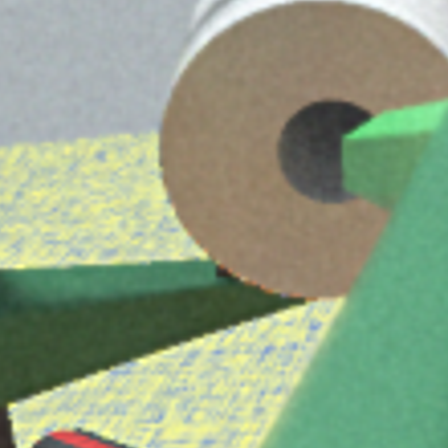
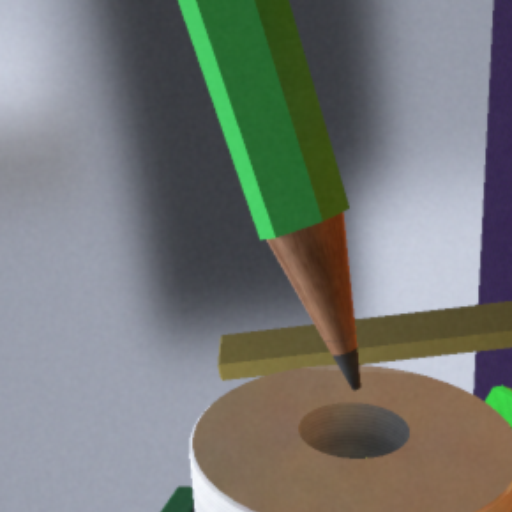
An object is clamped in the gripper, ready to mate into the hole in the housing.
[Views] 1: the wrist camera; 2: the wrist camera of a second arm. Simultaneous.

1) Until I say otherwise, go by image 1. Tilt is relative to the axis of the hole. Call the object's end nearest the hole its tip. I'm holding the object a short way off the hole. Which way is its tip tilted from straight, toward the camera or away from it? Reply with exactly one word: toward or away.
away

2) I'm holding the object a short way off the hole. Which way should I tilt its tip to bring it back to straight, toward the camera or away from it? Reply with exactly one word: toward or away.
toward

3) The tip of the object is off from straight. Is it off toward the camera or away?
away

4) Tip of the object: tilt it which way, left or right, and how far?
7° to the right

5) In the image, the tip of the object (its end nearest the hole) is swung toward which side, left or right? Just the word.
left

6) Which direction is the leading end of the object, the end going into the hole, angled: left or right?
left

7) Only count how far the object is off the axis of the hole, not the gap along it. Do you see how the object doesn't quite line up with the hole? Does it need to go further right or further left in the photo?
It needs to go further left.
